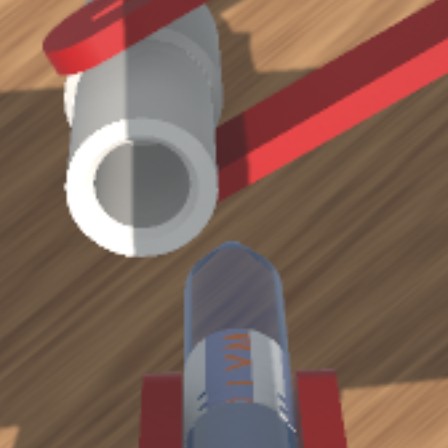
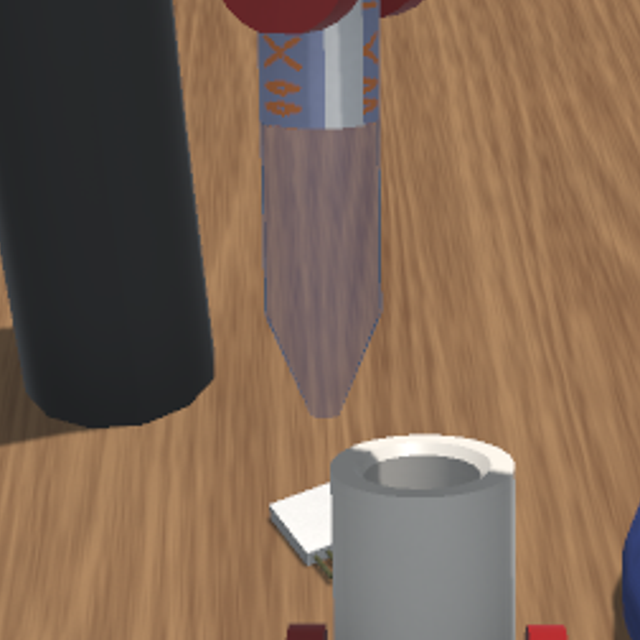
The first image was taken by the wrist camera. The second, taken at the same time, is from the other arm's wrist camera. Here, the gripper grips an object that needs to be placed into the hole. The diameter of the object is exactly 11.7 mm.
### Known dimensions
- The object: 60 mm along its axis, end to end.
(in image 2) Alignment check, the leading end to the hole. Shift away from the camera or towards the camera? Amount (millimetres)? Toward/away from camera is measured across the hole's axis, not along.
away, 7 mm

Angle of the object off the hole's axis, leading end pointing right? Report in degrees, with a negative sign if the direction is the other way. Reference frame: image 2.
0

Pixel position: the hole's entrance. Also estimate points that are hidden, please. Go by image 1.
(141, 188)

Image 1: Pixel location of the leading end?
(231, 251)

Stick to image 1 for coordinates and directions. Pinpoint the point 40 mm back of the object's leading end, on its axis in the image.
(239, 425)

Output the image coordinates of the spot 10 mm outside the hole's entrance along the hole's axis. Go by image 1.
(141, 223)

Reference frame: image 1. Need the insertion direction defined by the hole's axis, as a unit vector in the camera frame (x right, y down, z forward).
[0.00, -0.28, 0.96]

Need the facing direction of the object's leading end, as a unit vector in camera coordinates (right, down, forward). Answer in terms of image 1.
[0.01, -0.28, 0.96]

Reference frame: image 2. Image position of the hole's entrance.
(422, 464)

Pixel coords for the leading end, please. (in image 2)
(324, 413)

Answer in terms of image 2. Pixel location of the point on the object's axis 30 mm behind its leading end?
(319, 119)

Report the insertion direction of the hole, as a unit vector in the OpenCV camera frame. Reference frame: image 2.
[0.02, 0.98, 0.20]

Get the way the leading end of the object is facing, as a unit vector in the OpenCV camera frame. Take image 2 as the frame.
[0.01, 0.98, 0.20]

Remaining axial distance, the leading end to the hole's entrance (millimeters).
8 mm

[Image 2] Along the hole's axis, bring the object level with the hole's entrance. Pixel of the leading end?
(326, 490)

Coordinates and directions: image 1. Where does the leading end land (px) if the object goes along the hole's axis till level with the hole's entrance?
(229, 222)

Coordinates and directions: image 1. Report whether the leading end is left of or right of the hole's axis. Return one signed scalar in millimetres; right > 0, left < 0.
+11
